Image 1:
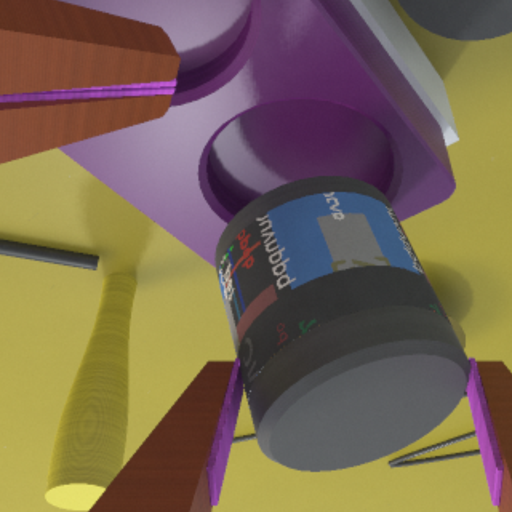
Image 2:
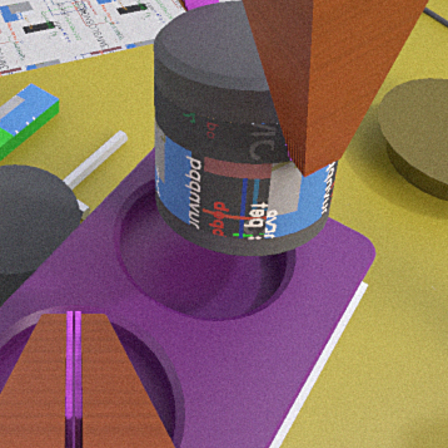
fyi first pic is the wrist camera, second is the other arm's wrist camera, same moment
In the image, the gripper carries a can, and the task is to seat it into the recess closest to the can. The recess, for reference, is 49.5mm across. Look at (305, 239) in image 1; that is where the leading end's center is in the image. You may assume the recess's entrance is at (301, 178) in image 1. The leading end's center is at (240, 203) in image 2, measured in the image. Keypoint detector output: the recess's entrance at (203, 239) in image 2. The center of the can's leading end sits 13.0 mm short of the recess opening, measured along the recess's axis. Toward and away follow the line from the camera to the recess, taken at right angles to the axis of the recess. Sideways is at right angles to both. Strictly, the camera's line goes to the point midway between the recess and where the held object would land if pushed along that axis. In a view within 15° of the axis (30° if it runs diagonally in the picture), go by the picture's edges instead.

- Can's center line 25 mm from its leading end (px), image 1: (333, 315)
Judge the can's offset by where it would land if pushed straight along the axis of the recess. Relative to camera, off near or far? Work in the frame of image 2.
Far
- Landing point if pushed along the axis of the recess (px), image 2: (231, 230)
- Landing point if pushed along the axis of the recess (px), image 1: (303, 203)
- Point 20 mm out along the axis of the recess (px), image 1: (304, 235)
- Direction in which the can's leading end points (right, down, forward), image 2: [0.08, 0.82, 0.56]
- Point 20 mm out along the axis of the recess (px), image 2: (214, 196)
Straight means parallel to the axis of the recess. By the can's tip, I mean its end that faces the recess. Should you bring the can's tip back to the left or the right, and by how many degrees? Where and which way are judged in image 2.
The left, 9.0°
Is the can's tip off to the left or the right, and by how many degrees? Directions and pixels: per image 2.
The right, 9.0°
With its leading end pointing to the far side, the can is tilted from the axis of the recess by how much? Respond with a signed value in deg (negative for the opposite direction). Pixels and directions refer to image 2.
-9.9
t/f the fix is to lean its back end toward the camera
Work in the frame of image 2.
true
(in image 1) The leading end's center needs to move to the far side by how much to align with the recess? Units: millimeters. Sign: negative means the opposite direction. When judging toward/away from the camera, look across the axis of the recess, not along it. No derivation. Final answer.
-10
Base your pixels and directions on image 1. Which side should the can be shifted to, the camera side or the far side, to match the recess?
The camera side, 10 mm.
